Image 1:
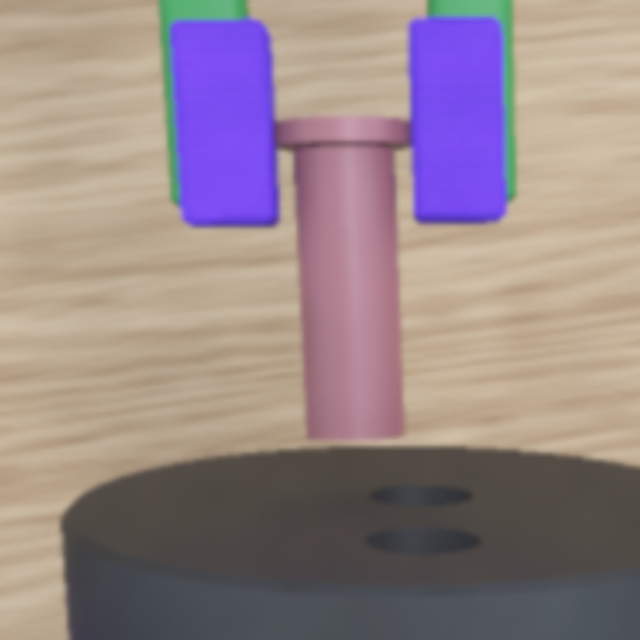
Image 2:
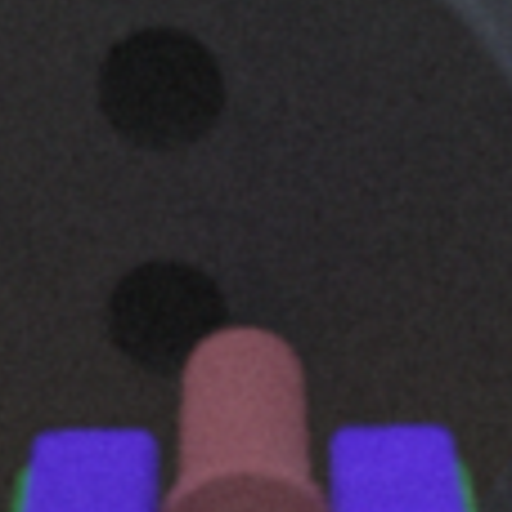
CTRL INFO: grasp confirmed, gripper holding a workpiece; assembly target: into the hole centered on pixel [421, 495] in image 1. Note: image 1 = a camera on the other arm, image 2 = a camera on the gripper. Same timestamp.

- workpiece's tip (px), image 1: (355, 437)
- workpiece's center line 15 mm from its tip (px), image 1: (348, 264)
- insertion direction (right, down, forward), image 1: [-0.02, 0.95, 0.31]
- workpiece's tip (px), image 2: (243, 383)
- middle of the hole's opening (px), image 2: (167, 318)
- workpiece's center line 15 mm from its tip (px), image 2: (245, 472)
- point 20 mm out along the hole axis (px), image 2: (150, 405)
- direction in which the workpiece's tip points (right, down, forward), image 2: [-0.09, -0.46, 0.88]
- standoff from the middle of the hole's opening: 4 mm
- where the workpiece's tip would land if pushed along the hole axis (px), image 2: (245, 364)
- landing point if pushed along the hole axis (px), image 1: (356, 486)
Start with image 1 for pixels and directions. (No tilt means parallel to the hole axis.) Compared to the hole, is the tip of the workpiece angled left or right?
Right.
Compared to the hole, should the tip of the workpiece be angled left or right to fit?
Left.
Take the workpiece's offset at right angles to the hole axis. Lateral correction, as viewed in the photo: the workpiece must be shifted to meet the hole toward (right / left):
Right
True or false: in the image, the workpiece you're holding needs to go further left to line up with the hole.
False
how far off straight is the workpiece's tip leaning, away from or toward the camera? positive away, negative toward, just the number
-6°
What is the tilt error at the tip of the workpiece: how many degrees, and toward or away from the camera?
6° toward the camera
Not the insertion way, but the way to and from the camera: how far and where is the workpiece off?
4 mm too far from the camera
